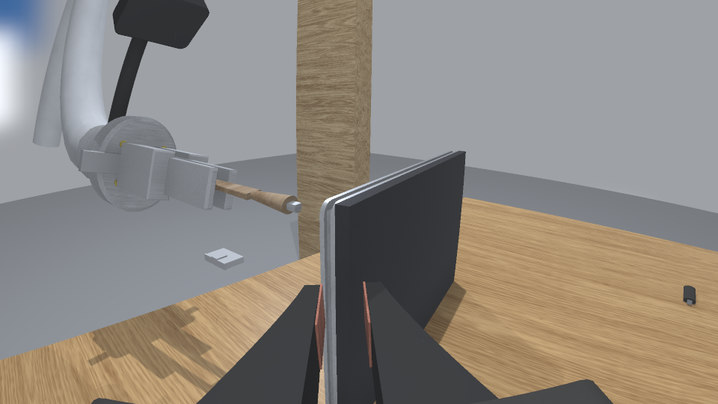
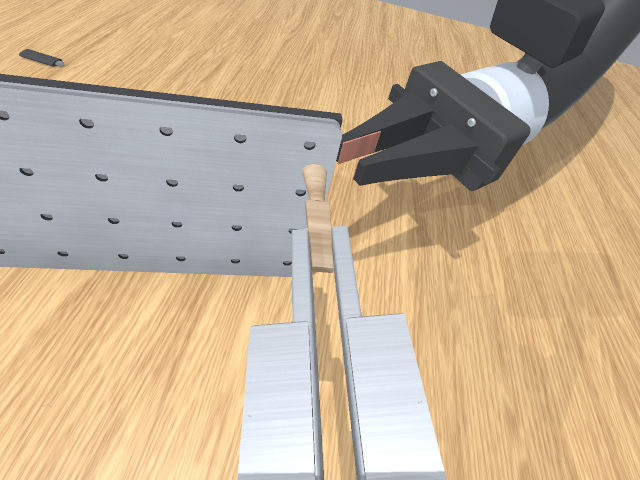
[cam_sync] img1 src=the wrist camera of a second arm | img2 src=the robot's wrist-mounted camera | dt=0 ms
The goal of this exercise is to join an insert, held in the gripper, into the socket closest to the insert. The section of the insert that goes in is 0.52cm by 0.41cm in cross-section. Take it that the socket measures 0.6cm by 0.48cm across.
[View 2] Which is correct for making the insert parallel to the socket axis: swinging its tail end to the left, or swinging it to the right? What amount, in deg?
2 degrees right

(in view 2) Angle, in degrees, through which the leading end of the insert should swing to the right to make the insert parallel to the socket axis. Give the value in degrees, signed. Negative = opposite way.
-2

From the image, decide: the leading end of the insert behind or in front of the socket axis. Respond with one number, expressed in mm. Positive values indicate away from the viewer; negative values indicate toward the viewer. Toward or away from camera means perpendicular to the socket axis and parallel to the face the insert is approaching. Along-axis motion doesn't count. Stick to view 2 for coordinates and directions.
-2.9

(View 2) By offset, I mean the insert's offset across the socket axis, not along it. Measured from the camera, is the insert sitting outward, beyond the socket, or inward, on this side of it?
Inward

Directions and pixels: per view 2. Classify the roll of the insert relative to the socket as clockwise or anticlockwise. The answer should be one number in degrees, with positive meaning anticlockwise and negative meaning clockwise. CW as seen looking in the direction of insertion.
-1

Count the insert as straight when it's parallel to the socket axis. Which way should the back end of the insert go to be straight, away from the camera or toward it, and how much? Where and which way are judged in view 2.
Away from the camera, 5 degrees.

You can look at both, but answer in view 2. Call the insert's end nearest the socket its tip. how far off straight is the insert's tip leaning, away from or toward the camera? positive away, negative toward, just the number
+5°
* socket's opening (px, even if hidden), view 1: [339, 221]
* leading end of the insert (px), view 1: [298, 207]
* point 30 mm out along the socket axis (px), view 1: [282, 210]
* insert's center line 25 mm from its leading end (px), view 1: [258, 196]
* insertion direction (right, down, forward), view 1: [0.89, 0.13, -0.44]
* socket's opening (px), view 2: [309, 144]
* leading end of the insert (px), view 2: [314, 166]
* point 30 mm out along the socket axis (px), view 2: [314, 183]
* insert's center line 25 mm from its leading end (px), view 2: [316, 199]
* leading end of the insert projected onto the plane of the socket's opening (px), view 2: [310, 139]
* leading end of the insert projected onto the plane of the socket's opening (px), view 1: [339, 214]

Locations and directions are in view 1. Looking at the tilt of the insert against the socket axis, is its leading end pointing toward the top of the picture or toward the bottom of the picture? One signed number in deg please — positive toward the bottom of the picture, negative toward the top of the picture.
5

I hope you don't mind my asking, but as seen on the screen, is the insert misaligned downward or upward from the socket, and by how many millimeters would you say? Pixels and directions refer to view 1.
Upward, 2.8 mm

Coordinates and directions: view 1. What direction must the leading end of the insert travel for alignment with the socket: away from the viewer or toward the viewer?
away

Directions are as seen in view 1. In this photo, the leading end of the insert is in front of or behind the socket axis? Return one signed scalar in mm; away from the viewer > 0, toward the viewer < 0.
-1.0
